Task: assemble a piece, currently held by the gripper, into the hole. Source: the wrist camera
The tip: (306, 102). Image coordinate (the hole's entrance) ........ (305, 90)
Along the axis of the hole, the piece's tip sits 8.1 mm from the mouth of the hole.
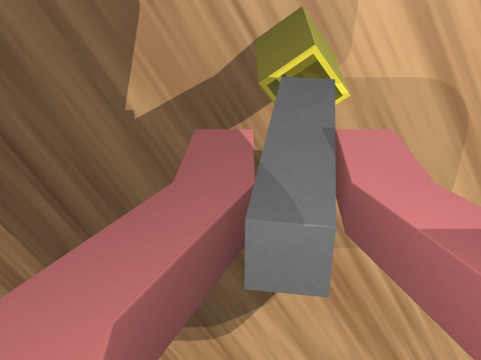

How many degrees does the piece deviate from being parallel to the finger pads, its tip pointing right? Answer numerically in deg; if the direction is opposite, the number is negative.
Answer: 8
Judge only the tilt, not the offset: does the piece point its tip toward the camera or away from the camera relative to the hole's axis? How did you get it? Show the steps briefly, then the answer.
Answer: If it were straight, the piece would be seen about 26° from end-on
It's seen about 21° from end-on
Its back end leans 26 - 21 = 5° toward the camera, so its tip points away from the camera
Final answer: away
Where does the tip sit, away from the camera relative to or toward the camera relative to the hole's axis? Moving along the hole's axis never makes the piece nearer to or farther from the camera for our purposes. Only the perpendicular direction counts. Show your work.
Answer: Tip at (306, 102), hole at (305, 90)
Gap along the axis ≈ 8.1 mm
Pushed straight in, it lands at (302, 87)
Its miss has a component of 3.1 px toward the camera
Scale that way ≈ 4.07 px/mm
Offset = 3.1 / 4.07 = 0.8 mm
Final answer: toward
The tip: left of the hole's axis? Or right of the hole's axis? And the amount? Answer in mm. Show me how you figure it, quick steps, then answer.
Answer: Tip at (306, 102), hole at (305, 90)
Gap along the axis ≈ 8.1 mm
Pushed straight in, it lands at (302, 87)
Its miss has a component of 1.4 px left
Scale that way ≈ 4.49 px/mm
Offset = 1.4 / 4.49 = 0.3 mm
Final answer: left, 0.3 mm
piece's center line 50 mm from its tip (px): (290, 234)
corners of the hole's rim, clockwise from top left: (266, 85), (313, 53), (342, 95), (297, 124)
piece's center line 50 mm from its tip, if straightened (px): (342, 256)
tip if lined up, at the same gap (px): (308, 105)
